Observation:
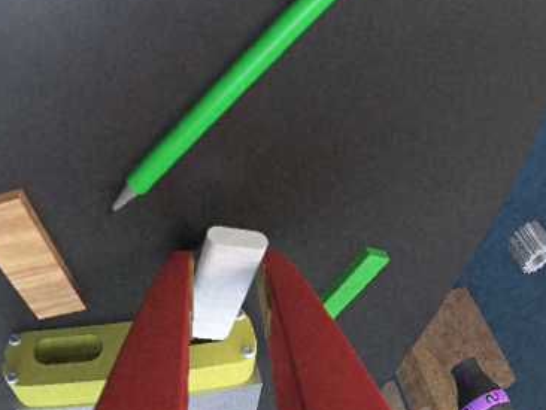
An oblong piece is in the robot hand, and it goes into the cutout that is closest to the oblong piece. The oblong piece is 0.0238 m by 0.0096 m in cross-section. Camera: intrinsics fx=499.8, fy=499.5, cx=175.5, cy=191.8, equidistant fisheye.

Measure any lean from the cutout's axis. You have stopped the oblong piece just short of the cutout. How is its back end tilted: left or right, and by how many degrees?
Right, 12.2°
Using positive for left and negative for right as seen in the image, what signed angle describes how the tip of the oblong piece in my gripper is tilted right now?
12.2°
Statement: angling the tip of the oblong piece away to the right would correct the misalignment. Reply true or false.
true
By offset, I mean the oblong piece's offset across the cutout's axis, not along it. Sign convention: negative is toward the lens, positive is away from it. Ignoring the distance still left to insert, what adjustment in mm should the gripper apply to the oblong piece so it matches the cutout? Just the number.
3.6
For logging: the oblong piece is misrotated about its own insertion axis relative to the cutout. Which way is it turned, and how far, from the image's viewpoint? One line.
clockwise 8.9 degrees
